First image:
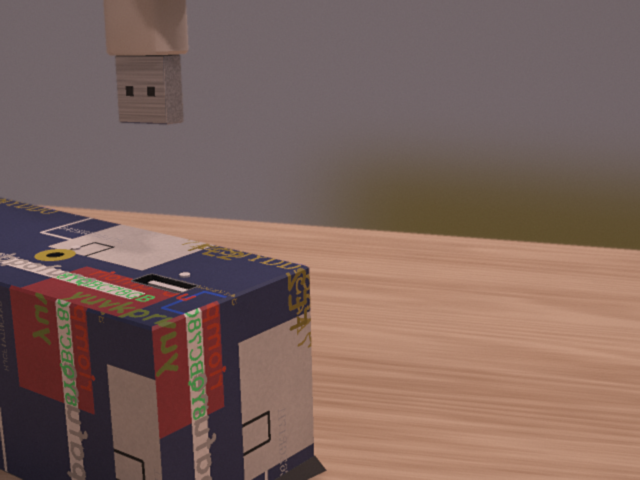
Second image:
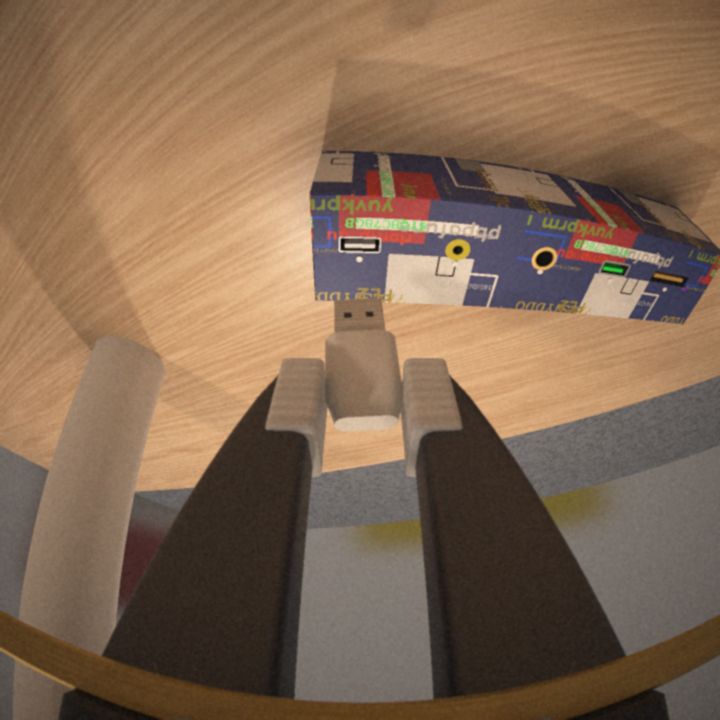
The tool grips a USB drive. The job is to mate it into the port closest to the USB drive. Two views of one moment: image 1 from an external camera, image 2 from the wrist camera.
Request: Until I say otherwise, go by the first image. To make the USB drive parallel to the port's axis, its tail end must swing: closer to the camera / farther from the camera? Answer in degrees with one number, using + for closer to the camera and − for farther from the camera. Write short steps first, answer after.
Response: Tip at (151, 122)
20 mm back along its center line: (144, 8)
If it were straight, that would be at (143, 8)
The difference has a component of 0.9 px farther from the camera
At about 0.46 px/mm, that's 0.9 / 0.46 = 2.0 mm
Its tail end leans asin(2.0 / 20) = 6° that way, so its tip points closer to the camera
Answer: 6
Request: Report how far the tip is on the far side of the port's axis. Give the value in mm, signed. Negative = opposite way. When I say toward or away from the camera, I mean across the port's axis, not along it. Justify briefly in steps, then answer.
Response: The first image: tip at (151, 122), port at (164, 283)
The second image: tip at (357, 304), port at (359, 244)
Let g be the gap along the axis, d the offset away from the first image's camera, and s the offset to the right in the first image
s ≈ -0.6 mm
In the first image it looks 28.8 mm out along the axis: 0.95 g + 0.31 d = 28.8
In the second image it looks -0.3 mm across the axis (right is positive): 0.72 d - 0.69 s = -0.3
Solving: g = 30.6 mm, d = -1.0 mm
Answer: -1.0
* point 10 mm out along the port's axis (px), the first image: (161, 232)
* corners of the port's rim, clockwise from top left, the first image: (131, 280), (151, 274), (198, 286), (178, 293)
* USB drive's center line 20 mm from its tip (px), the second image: (362, 368)
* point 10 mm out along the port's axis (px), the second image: (359, 262)
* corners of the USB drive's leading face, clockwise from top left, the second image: (333, 299), (381, 297), (380, 309), (334, 311)
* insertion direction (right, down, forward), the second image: [0.00, -0.75, 0.66]
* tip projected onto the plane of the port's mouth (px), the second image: (358, 241)
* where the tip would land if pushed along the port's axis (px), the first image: (161, 285)
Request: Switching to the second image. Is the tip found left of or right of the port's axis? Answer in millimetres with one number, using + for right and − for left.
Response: -0.3
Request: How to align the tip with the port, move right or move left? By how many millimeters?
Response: 0.3 mm right
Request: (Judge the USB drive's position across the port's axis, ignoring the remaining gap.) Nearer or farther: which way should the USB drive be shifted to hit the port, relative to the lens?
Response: Farther
